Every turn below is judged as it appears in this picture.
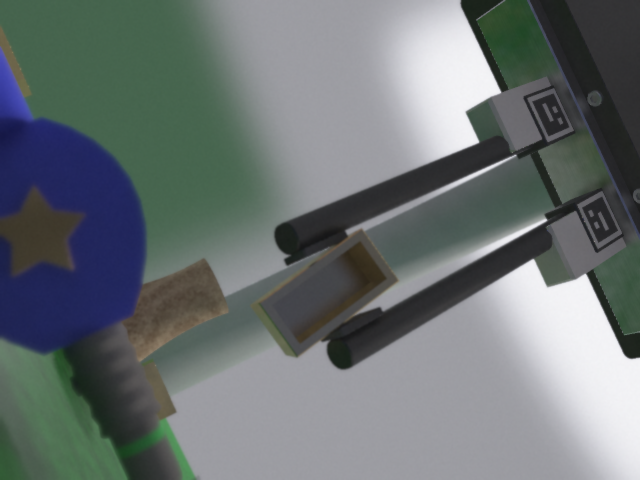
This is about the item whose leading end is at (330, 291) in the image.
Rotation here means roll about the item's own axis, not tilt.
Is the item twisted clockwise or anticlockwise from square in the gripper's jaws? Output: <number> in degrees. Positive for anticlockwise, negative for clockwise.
11
